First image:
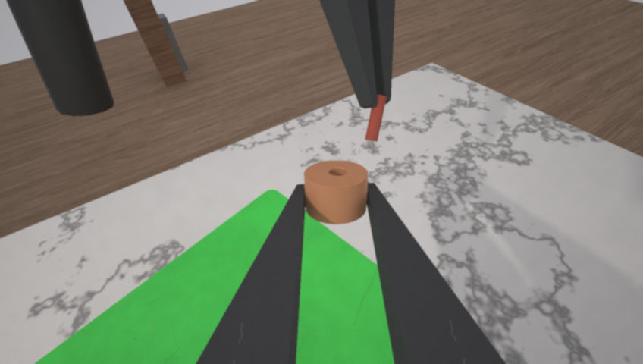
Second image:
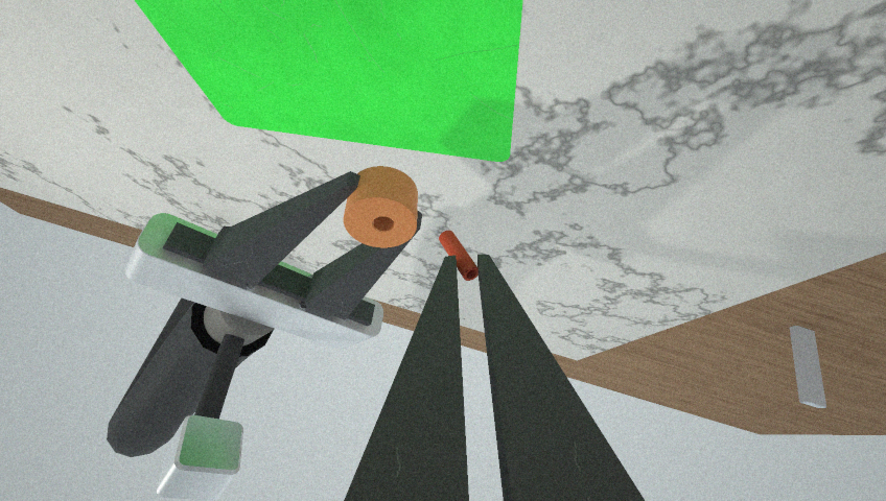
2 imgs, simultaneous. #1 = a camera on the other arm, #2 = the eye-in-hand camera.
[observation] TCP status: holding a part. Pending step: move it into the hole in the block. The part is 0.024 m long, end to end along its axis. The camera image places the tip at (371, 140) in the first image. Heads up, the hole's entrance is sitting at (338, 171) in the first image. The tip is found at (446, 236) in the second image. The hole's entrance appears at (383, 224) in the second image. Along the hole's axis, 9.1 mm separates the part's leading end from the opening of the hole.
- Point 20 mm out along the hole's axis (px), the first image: (338, 132)
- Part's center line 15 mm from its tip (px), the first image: (376, 112)
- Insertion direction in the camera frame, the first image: [0.03, 0.89, 0.45]
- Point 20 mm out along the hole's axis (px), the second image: (380, 260)
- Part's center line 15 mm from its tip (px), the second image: (461, 259)
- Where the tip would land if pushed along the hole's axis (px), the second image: (445, 220)
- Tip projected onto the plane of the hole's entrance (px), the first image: (370, 156)
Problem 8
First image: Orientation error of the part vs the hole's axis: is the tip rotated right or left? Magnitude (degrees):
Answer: 10 degrees left
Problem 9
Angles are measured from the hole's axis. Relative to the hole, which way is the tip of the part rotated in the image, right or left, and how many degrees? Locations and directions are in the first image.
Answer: Left, 10 degrees
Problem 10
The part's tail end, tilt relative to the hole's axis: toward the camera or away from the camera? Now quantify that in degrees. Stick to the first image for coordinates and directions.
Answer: 22 degrees away
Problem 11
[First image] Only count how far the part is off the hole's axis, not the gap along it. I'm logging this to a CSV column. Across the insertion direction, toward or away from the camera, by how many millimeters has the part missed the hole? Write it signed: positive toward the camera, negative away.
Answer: -21
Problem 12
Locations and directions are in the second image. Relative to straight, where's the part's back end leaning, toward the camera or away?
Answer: It's leaning toward the camera.
